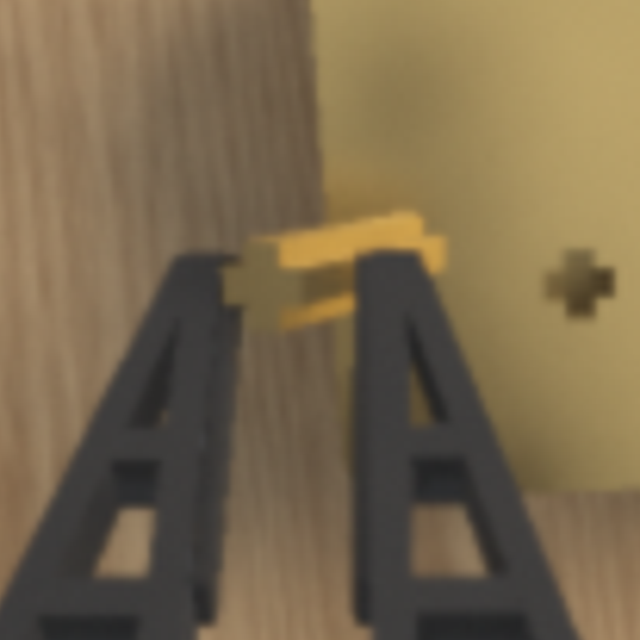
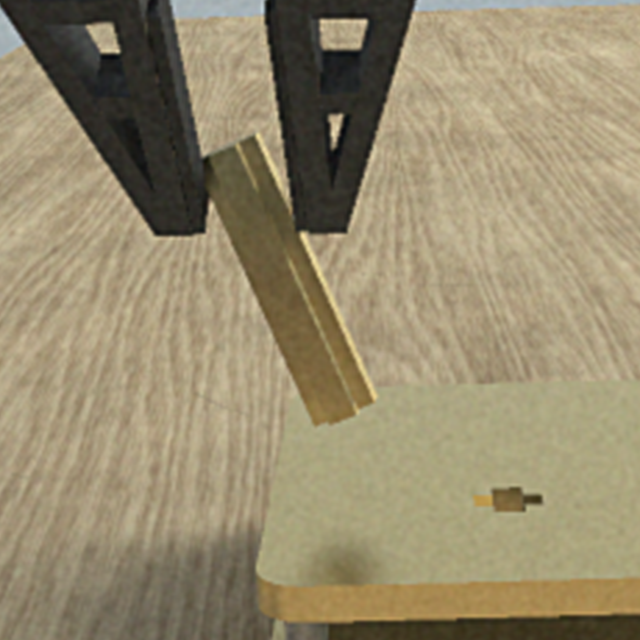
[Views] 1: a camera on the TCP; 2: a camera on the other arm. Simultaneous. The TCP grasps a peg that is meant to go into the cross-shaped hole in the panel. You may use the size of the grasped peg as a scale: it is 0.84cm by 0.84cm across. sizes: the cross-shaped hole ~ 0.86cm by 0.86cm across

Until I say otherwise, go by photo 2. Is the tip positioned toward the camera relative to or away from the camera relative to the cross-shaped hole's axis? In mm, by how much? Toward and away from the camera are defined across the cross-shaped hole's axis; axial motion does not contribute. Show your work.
Tip at (345, 411), cross-shaped hole at (508, 499)
Gap along the axis ≈ 10.2 mm
Pushed straight in, it lands at (348, 486)
Its miss has a component of 16.9 px away from the camera
Scale that way ≈ 2.77 px/mm
Offset = 16.9 / 2.77 = 6.1 mm
Final answer: away, 6.1 mm
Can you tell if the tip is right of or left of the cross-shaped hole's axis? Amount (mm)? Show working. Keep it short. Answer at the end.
Tip at (345, 411), cross-shaped hole at (508, 499)
Gap along the axis ≈ 10.2 mm
Pushed straight in, it lands at (348, 486)
Its miss has a component of 159.2 px left
Scale that way ≈ 7.86 px/mm
Offset = 159.2 / 7.86 = 20.3 mm
Final answer: left, 20.3 mm
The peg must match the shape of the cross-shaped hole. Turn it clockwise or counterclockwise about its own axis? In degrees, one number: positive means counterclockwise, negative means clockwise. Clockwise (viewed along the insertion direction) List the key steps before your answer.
Across its tip, its midline runs from (316, 423) to (375, 398)
Matched to the cross-shaped hole, that would run from (315, 423) to (376, 398)
So it's rolled about 2° clockwise
Final answer: 2
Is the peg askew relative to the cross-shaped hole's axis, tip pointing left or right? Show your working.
Tip at (345, 411)
30 mm back along its center line: (249, 197)
If it were straight, that would be at (337, 179)
The difference has a component of 89.1 px left
At about 8.02 px/mm, that's 89.1 / 8.02 = 11.1 mm
Its rear end leans asin(11.1 / 30) = 22° that way, so its tip points right
Final answer: right
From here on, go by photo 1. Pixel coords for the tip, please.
(409, 252)
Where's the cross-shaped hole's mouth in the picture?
(579, 283)
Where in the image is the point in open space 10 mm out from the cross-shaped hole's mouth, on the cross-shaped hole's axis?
(589, 295)
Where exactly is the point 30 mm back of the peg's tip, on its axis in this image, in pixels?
(295, 278)
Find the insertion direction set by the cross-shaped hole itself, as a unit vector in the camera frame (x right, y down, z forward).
[0.07, -0.05, 1.00]
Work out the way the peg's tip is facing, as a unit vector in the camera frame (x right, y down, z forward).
[0.43, -0.03, 0.90]
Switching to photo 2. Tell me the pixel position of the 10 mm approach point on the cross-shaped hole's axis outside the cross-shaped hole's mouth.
(507, 423)
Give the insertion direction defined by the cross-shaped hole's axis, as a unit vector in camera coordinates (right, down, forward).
[0.03, 0.98, 0.20]
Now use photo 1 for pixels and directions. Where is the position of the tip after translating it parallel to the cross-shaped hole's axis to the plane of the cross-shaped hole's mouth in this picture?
(408, 243)
